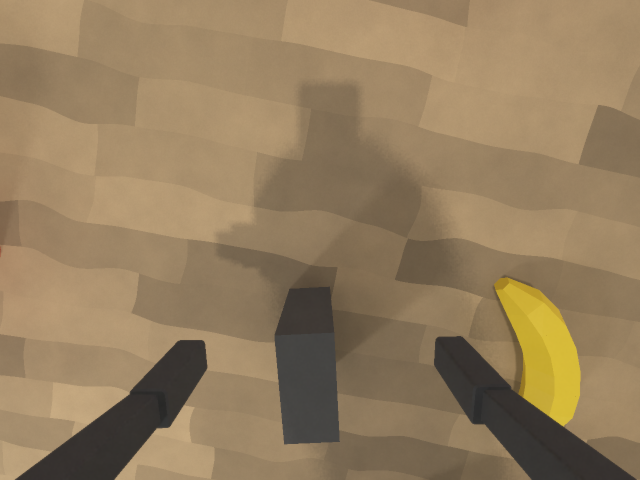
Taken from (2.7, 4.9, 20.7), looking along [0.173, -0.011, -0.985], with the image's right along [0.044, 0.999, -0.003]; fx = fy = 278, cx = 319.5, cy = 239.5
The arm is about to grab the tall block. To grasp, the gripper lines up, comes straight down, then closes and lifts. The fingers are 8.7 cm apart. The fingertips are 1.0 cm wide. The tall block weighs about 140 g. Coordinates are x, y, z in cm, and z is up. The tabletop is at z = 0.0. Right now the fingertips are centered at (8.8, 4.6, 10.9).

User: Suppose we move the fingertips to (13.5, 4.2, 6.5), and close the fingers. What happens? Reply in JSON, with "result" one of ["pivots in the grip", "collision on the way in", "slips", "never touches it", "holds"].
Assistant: {"result": "holds"}

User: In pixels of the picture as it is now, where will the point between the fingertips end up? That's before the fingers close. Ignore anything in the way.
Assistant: (315, 384)

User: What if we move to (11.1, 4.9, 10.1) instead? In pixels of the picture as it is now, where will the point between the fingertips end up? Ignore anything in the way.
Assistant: (329, 391)

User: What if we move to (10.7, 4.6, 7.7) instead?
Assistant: (322, 350)

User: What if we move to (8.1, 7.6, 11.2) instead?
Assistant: (400, 336)

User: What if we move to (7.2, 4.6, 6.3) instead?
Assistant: (319, 276)

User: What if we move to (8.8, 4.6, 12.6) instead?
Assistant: (320, 382)

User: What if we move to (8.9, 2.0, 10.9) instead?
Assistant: (253, 358)

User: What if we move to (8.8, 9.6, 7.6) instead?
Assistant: (420, 310)

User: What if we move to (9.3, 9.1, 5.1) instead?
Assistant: (396, 301)
